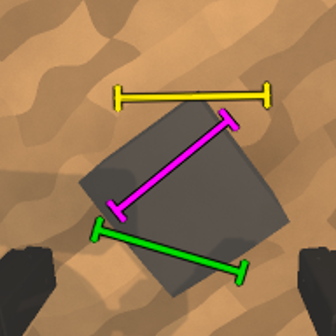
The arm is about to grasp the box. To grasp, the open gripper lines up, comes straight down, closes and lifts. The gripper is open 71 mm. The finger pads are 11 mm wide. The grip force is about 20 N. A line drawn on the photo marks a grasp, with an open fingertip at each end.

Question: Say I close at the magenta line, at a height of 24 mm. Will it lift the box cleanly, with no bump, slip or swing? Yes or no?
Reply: Yes
